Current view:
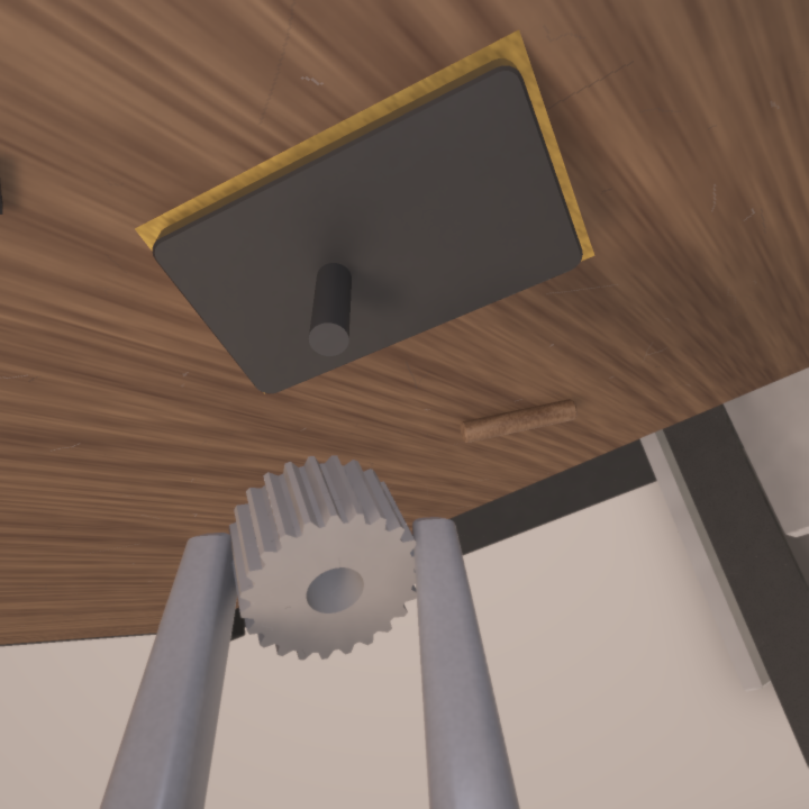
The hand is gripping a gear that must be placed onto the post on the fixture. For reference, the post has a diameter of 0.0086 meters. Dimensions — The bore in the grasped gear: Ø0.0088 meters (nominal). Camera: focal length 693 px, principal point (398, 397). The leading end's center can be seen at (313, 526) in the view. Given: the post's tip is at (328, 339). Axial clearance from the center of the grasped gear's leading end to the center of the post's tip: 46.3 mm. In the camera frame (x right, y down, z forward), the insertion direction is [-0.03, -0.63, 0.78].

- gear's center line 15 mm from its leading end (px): (334, 588)
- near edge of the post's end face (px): (330, 323)
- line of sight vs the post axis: 34°
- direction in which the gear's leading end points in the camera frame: [-0.31, -0.46, 0.83]
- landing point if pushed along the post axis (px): (327, 362)

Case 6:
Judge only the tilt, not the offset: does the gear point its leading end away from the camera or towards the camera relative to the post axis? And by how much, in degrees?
away, 12°

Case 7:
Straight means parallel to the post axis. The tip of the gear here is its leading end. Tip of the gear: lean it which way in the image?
Right

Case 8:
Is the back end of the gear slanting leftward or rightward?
It slants rightward.

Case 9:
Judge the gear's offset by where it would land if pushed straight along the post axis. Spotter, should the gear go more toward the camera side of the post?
Yes

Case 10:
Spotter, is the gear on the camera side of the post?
No
